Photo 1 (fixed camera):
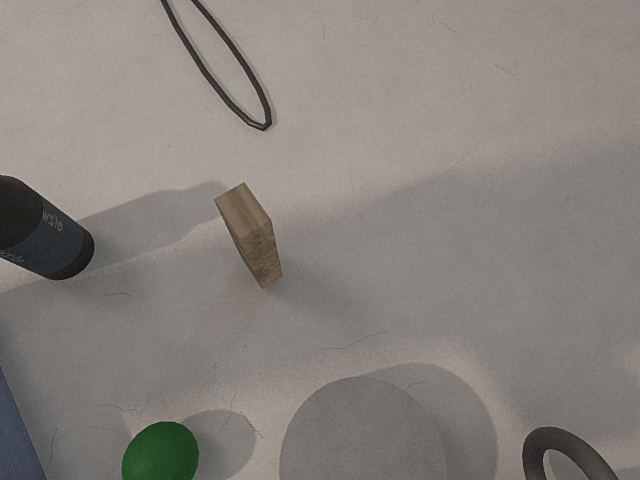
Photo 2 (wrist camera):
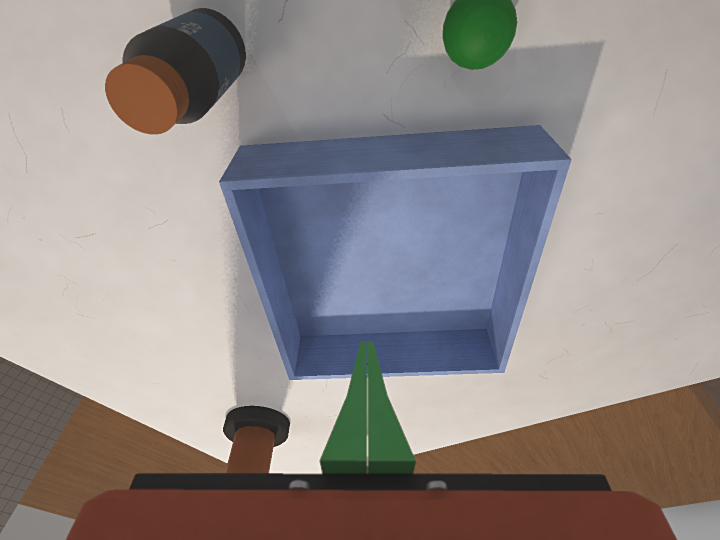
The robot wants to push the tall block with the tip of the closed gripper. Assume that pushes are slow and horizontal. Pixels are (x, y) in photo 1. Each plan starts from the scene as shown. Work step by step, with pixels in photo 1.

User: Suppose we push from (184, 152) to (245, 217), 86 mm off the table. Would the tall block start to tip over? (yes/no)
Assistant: Center of mass: (254, 244)
The push is 86 mm up, and the edge of the base is 13 mm past the center of mass.
Tipping takes table friction over about 0.2, and most tables have more.
Answer: yes

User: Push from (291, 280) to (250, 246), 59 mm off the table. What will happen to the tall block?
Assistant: Center of mass: (254, 244)
The push is 59 mm up, and the edge of the base is 12 mm past the center of mass.
Tipping takes table friction over about 0.2, and most tables have more.
Answer: It starts to tip over.
